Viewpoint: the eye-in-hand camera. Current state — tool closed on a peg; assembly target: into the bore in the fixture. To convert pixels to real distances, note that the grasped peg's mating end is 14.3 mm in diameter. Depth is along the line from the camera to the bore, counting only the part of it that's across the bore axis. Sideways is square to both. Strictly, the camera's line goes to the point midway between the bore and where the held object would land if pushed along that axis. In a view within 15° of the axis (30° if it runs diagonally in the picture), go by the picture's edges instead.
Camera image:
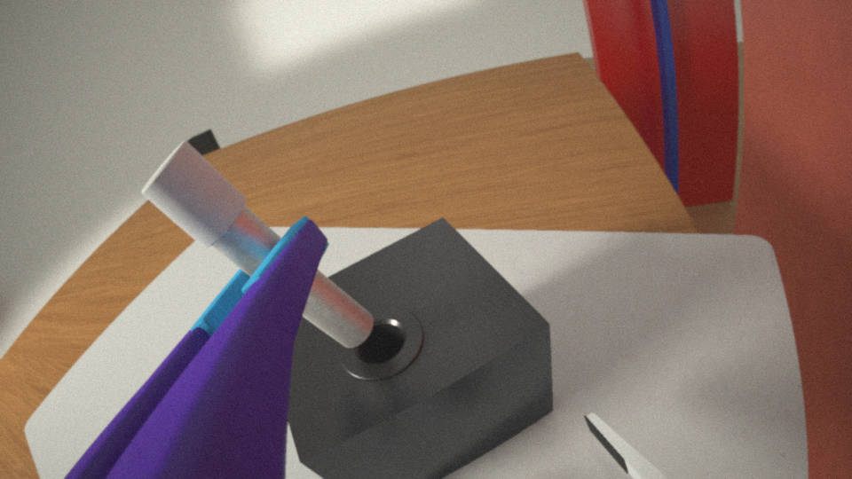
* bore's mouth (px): [379, 340]
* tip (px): [359, 331]
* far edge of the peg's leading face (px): [355, 321]
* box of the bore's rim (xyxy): [356, 321, 403, 361]
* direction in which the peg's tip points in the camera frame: [0.54, 0.61, 0.58]
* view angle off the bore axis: 42°
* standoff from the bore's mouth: 9.6 mm
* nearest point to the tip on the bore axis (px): [370, 324]
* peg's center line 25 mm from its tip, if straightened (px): [329, 280]
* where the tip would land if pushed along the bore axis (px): [369, 347]

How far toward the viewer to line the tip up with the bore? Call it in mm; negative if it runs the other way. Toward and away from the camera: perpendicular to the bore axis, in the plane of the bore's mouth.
-0.2

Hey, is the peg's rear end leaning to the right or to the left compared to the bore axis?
left

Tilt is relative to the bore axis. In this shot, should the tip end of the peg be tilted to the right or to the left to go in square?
It should be tilted to the left.
